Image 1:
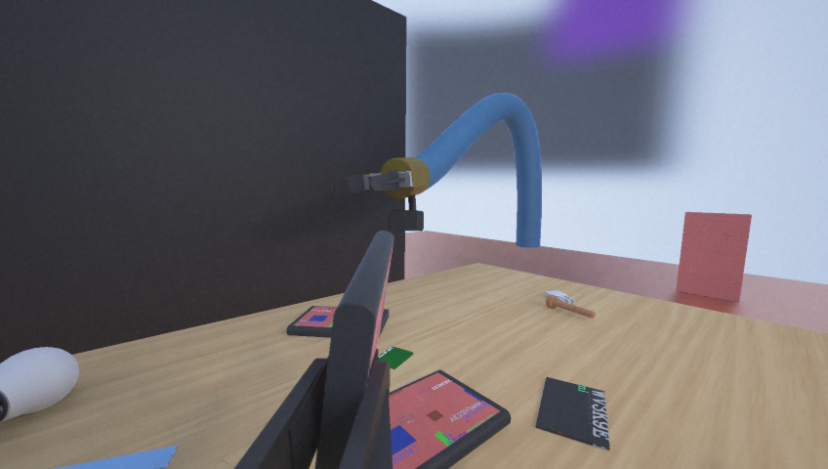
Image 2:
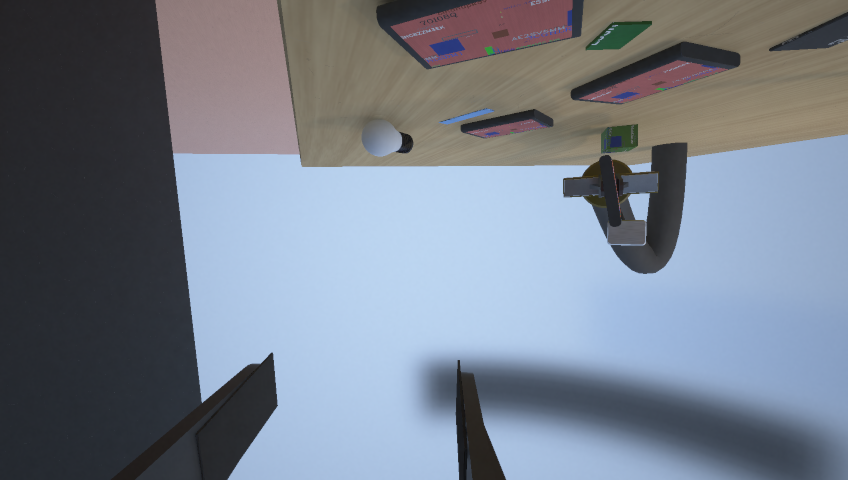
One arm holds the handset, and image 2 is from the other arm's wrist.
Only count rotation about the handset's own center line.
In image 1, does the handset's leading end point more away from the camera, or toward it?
away

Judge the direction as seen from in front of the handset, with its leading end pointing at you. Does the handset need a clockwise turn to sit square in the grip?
yes

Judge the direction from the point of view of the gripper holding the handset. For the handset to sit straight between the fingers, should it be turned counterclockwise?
yes

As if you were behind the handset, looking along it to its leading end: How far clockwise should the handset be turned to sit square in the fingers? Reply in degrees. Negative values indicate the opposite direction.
-8

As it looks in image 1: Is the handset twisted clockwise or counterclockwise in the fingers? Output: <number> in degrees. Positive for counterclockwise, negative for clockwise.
-8
